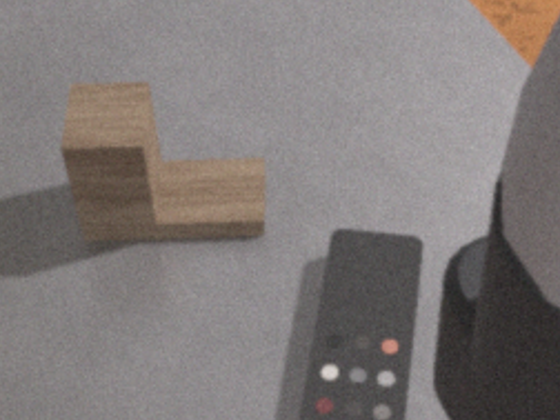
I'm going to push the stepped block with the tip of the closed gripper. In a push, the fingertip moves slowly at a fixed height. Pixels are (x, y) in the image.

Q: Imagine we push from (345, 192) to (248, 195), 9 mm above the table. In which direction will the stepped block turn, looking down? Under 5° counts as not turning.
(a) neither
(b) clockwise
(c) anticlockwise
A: a
